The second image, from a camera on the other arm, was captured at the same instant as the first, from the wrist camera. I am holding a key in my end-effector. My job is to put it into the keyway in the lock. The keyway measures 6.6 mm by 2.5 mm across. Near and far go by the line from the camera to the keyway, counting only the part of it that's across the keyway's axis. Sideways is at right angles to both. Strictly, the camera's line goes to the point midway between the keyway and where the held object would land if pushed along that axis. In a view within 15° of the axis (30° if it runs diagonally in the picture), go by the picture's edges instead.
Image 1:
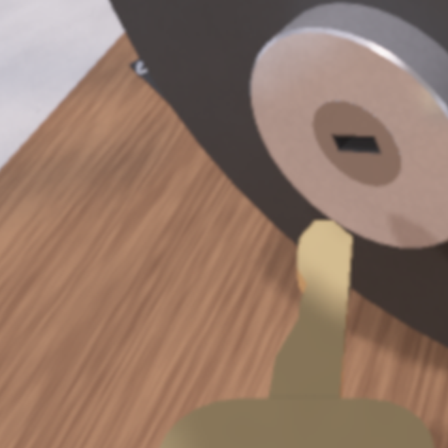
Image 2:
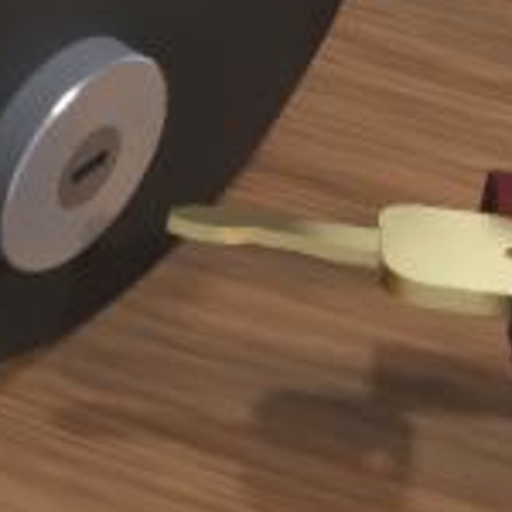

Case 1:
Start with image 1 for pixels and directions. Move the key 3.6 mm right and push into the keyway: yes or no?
No. That move goes the wrong way. Swing the key's tail end 19° left and 27° farther from the camera, pivoting on its tip. Roll it 19° counterclockwise, as seen from its tail end. Move the key 3.6 mm left. Then push it straight in.
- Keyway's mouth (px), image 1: (356, 143)
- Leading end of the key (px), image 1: (324, 228)
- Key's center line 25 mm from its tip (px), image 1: (304, 399)
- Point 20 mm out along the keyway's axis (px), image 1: (252, 259)
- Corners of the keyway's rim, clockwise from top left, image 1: (331, 133), (374, 136), (382, 153), (338, 151)
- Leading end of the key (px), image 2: (168, 219)
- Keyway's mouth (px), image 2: (89, 167)
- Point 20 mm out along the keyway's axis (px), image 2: (214, 247)
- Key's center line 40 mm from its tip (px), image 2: (483, 261)
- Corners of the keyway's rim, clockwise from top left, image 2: (72, 173), (107, 147), (105, 161), (71, 187)
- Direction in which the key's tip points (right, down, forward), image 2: [-0.99, -0.14, 0.07]
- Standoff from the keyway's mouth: 11.5 mm
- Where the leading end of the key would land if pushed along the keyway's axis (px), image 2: (99, 174)
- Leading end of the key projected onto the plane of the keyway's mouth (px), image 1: (379, 164)
